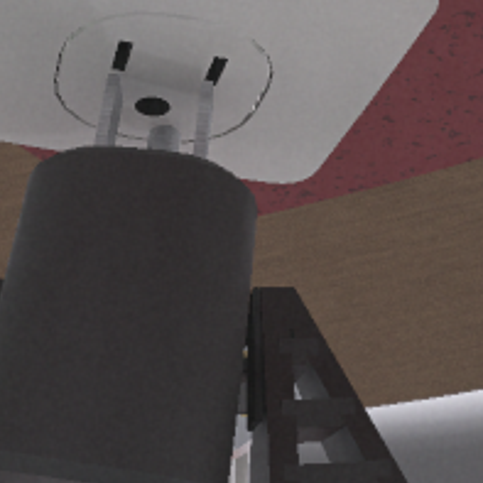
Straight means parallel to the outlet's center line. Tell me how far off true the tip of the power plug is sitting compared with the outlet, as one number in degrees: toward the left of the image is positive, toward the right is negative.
-4°

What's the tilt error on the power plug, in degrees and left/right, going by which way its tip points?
4° right

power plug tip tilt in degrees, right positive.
4

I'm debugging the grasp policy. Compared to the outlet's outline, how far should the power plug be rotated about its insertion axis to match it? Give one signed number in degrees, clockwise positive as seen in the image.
15°

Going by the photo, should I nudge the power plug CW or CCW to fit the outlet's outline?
Nudge it 15° CW.

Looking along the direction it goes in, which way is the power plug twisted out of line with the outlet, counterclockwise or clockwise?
It's twisted 15° counterclockwise out of line.

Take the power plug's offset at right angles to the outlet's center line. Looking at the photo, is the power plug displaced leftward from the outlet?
No

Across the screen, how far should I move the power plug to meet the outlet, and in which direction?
0.6 mm to the left

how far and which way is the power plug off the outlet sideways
0.6 mm right

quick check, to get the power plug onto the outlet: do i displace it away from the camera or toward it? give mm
toward the camera, 5.1 mm

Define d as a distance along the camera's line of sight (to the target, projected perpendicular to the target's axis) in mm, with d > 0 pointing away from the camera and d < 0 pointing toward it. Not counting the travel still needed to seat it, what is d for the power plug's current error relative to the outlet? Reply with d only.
5.1

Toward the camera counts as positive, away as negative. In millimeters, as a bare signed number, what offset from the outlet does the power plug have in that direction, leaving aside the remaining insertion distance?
-5.1
